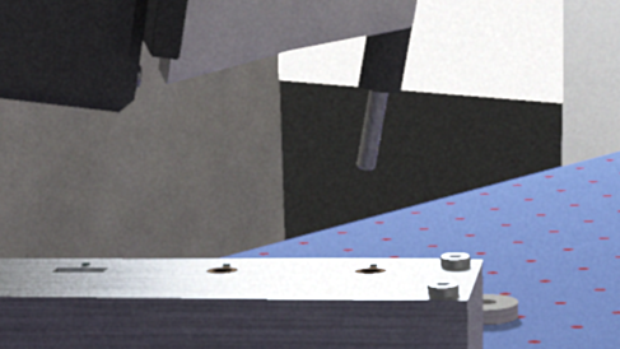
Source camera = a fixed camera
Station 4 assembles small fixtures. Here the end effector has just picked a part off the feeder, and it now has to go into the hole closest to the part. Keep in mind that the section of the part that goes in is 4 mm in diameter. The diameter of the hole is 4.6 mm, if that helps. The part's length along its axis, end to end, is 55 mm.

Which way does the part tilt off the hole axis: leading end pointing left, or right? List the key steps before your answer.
Leading end at (365, 168)
20 mm back along its center line: (380, 79)
If it were straight, that would be at (363, 78)
The difference has a component of 17.6 px right
At about 4.64 px/mm, that's 17.6 / 4.64 = 3.8 mm
Its upper end leans asin(3.8 / 20) = 11° that way, so its leading end points left
=> left
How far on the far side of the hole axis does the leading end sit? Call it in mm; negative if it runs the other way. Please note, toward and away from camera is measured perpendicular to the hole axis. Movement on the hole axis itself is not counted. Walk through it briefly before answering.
Leading end at (365, 168), hole at (370, 271)
Gap along the axis ≈ 22.4 mm
Pushed straight in, it lands at (367, 267)
Its miss has a component of 3.7 px to the far side
Scale that way ≈ 1.02 px/mm
Offset = 3.7 / 1.02 = 3.6 mm
=> 3.6
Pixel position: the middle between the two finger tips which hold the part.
(404, 5)
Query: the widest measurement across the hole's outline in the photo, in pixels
21 px
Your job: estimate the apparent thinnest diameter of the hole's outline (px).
5 px
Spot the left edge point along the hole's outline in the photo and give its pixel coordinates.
(359, 271)
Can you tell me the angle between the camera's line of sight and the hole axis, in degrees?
77°
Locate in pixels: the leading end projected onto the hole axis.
(368, 171)
